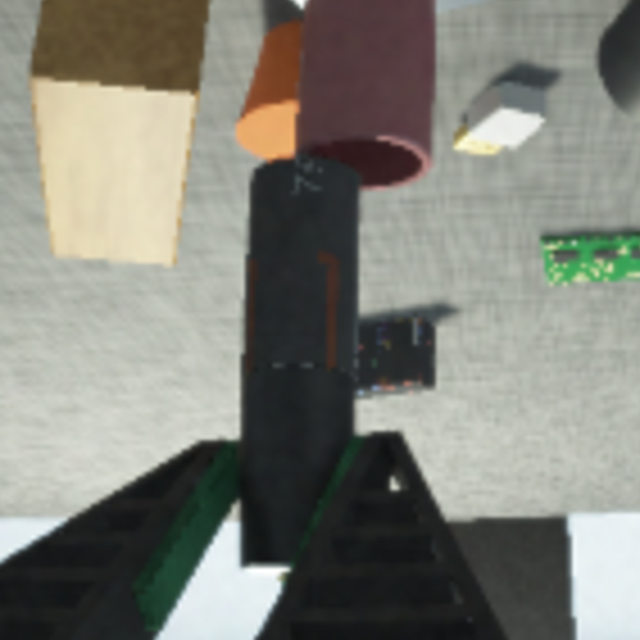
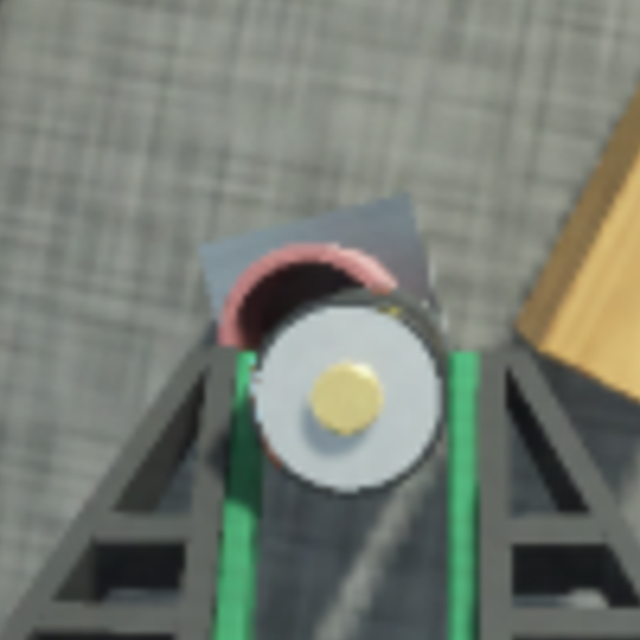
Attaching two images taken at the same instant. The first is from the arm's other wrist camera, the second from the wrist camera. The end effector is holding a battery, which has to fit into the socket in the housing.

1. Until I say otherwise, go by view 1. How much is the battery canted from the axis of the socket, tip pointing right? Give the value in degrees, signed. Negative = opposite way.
0.0
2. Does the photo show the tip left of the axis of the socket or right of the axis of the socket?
Left
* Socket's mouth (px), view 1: (363, 164)
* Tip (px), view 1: (306, 176)
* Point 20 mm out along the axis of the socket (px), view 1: (359, 312)
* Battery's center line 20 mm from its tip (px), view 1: (300, 326)
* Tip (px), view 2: (378, 357)
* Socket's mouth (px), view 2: (308, 336)
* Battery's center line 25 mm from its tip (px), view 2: (365, 374)
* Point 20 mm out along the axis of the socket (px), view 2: (289, 346)
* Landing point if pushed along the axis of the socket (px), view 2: (379, 356)
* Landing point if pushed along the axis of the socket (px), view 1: (306, 163)
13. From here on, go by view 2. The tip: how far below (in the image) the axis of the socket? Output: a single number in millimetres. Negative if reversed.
2
